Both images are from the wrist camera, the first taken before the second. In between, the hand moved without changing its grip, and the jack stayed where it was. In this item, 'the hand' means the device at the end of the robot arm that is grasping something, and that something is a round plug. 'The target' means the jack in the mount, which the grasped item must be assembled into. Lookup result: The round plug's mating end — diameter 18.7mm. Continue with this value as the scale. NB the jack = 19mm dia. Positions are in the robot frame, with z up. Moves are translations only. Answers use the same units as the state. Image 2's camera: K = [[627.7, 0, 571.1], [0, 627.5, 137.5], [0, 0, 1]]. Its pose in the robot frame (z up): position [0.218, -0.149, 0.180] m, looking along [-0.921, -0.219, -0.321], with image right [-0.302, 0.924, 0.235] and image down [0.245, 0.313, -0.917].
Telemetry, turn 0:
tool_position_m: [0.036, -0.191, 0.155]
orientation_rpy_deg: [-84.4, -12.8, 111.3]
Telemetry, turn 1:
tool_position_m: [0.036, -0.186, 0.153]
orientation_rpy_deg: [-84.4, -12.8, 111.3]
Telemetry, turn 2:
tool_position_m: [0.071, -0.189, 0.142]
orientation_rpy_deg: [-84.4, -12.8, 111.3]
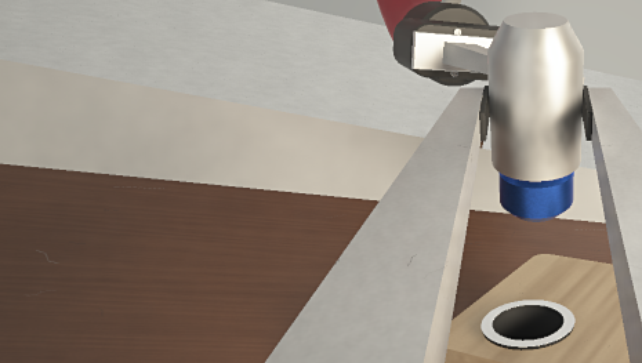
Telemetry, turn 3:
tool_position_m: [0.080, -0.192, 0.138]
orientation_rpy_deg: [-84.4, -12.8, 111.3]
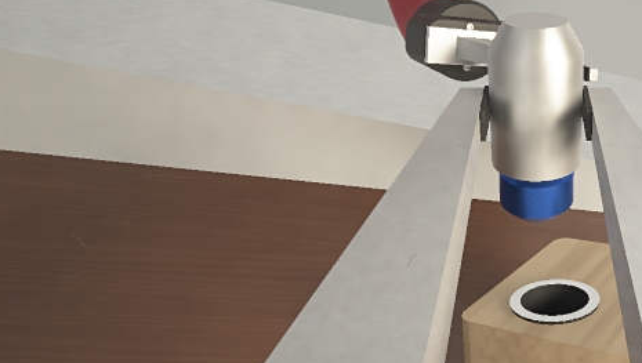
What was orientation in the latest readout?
[-84.4, -12.8, 111.3]
